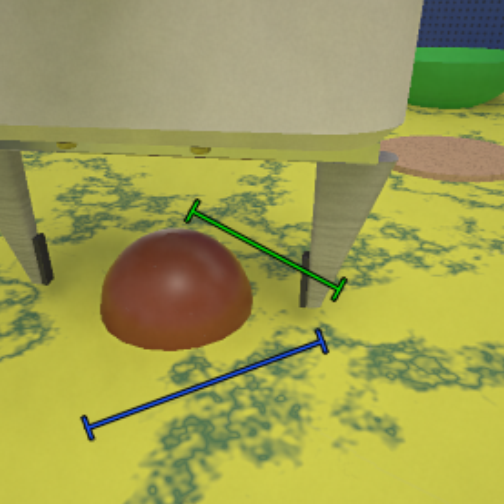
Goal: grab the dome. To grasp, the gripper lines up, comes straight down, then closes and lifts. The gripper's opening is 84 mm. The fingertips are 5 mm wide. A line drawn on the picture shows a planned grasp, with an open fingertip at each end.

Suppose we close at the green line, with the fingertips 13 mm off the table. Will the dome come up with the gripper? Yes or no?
No
